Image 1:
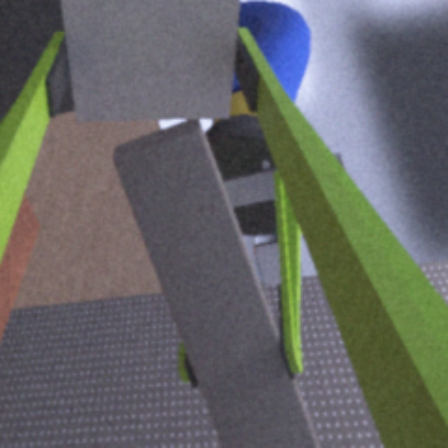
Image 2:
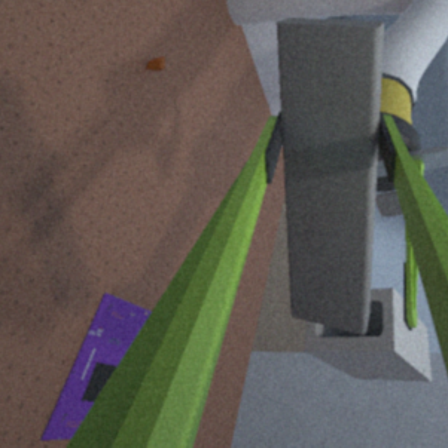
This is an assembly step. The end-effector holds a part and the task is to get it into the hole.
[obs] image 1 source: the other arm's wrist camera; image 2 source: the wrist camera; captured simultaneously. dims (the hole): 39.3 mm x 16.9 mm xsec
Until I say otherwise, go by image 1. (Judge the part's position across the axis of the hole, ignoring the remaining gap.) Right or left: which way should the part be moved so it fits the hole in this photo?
left
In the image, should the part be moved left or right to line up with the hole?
Left
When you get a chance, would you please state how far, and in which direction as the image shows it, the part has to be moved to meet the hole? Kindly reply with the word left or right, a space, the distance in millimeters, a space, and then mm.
left 1.3 mm
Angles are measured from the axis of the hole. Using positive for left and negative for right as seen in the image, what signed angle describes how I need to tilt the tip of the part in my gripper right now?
-19°
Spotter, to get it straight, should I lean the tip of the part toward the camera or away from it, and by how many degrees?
Toward the camera, 25°
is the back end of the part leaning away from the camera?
no
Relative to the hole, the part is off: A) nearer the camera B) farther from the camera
B
